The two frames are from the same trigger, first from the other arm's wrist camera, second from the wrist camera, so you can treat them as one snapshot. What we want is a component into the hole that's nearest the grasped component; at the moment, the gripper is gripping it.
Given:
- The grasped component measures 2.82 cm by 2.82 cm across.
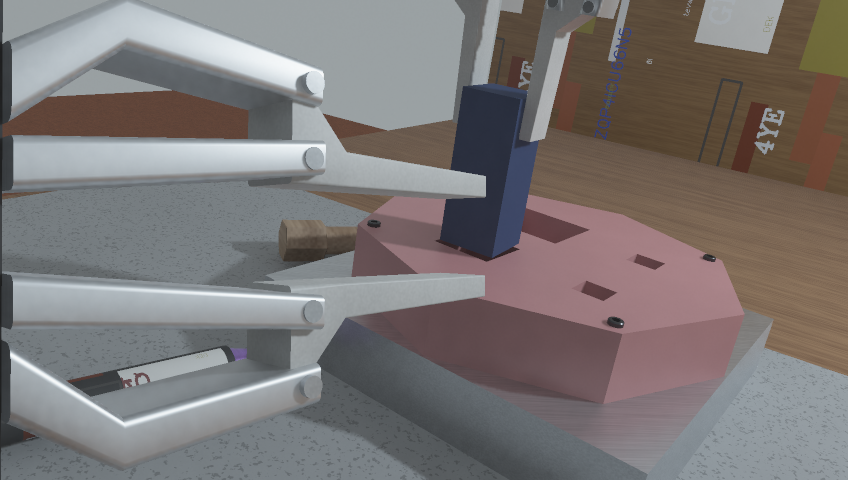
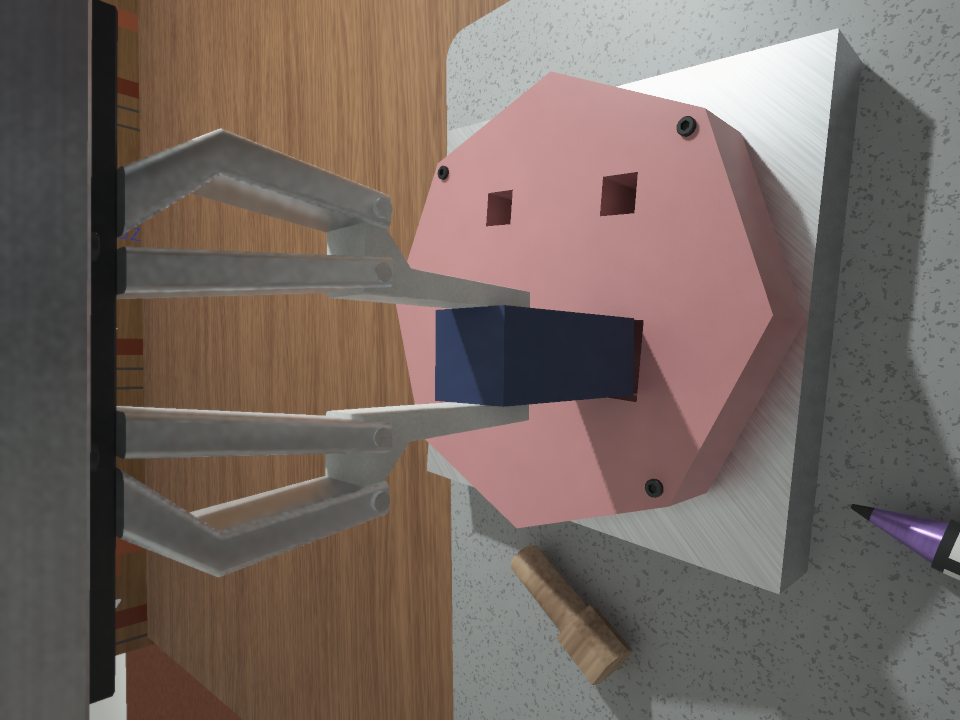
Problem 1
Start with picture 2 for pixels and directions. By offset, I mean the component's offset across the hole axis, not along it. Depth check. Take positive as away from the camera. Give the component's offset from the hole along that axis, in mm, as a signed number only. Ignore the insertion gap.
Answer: +0.9
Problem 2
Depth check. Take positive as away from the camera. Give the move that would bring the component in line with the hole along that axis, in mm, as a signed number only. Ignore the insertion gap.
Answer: -0.9
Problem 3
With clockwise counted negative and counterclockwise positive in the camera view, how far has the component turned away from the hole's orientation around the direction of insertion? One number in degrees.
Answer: +5°
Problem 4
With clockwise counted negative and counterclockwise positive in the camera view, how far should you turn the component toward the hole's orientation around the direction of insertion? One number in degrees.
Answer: -5°
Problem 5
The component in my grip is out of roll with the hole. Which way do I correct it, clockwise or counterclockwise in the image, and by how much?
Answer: Clockwise, by 5°.
